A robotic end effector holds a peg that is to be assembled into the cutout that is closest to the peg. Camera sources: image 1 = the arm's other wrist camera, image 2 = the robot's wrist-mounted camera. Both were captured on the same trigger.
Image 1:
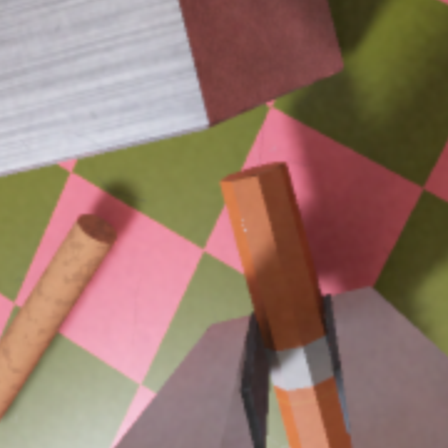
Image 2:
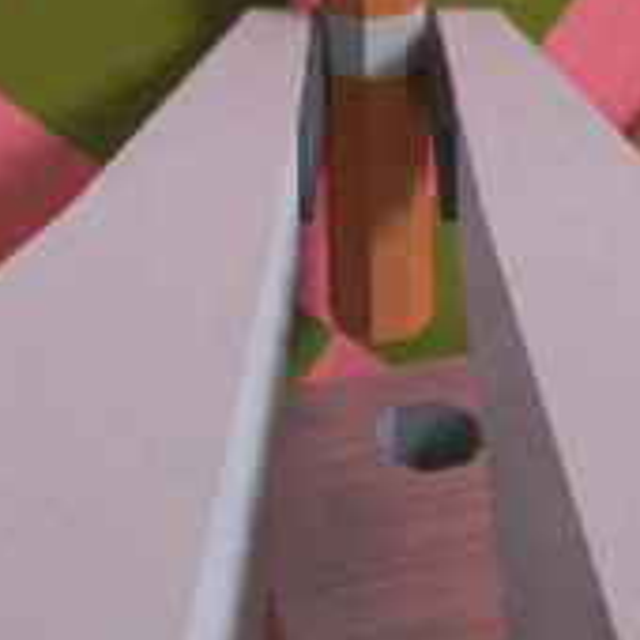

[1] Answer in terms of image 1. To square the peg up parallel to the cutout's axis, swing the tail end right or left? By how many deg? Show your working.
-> Tip at (253, 170)
30 mm back along its center line: (300, 350)
If it were straight, that would be at (297, 350)
The difference has a component of 2.7 px right
At about 6.2 px/mm, that's 2.7 / 6.2 = 0.4 mm
Its tail end leans asin(0.4 / 30) = 1° that way, so its tip points left
Answer: 1° left
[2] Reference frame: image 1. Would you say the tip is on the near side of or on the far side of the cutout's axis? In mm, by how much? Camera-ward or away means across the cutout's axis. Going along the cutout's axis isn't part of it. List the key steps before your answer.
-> Image 1: tip at (253, 170), cutout at (203, 106)
Image 2: tip at (380, 315), cutout at (429, 434)
Let g be the gap along the axis, d the offset away from image 1's camera, and s the offset to the right in image 1
s ≈ 5.2 mm
In image 1 it looks 12.0 mm out along the axis: 1.0 g - 0.04 d = 12.0
In image 2 it looks 10.7 mm out along the axis: 0.84 g + 0.54 d + 0.03 s = 10.7
Solving: g = 12.0 mm, d = 0.8 mm
Answer: 0.8 mm to the far side
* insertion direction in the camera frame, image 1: [-0.24, -0.97, 0.01]
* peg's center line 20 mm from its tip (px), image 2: (375, 130)
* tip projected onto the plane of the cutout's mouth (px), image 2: (381, 426)
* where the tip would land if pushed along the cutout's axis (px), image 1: (235, 98)
